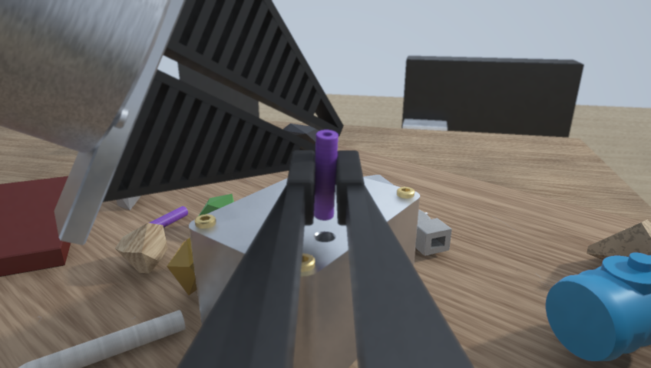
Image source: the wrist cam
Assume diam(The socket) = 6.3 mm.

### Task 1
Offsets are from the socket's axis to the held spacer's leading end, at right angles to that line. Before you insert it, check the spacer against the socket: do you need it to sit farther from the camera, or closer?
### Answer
Farther
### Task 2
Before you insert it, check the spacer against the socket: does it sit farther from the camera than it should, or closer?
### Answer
Closer
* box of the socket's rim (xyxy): [314, 231, 334, 241]
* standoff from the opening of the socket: 9.3 mm
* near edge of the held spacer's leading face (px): [323, 220]
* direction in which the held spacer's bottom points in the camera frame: [-0.03, 0.86, 0.50]
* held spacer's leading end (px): [323, 214]
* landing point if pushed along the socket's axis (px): [324, 241]
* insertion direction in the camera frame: [0.00, 0.92, 0.38]
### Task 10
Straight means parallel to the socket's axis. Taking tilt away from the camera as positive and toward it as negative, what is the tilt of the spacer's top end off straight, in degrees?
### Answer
-8°
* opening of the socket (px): [324, 236]
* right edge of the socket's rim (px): [334, 236]
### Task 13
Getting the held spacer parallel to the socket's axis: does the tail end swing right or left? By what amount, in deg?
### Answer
left, 2°
